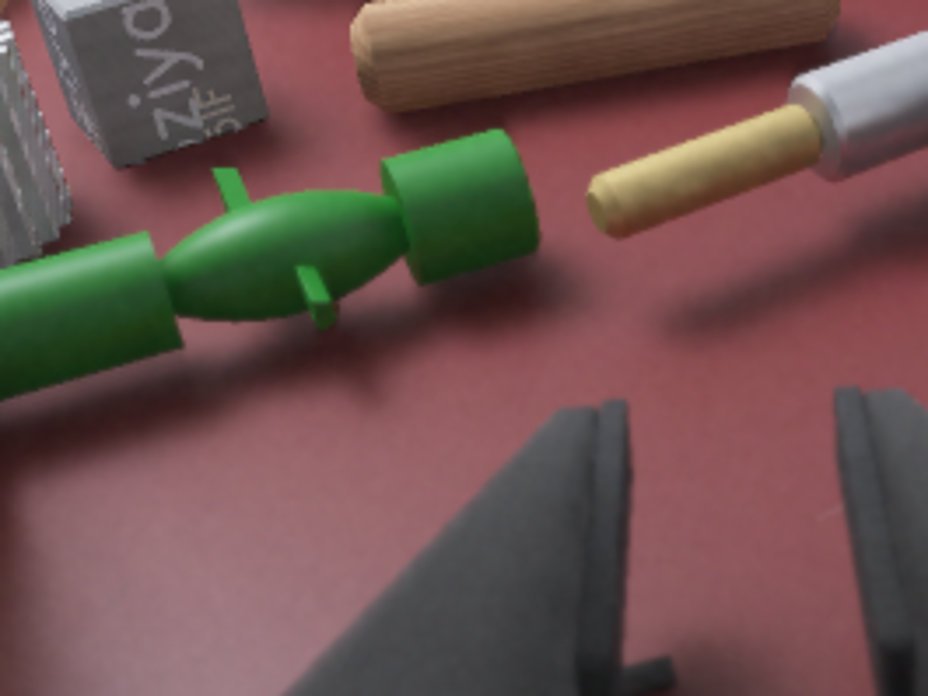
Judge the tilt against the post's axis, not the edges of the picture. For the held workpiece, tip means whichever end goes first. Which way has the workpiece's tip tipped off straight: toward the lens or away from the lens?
Toward the lens, by 6°.
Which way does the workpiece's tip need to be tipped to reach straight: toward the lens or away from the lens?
Away from the lens, by 6°.
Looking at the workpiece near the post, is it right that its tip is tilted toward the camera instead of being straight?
Yes
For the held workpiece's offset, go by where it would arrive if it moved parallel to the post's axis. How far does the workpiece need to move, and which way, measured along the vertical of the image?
4.0 mm toward the bottom
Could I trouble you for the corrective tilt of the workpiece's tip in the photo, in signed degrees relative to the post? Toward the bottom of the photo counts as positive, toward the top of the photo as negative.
-4°
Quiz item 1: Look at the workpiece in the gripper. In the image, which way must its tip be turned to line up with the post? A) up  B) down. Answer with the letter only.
A
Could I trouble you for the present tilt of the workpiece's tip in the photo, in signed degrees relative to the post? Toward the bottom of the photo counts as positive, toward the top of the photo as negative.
+4°
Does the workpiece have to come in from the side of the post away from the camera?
Yes
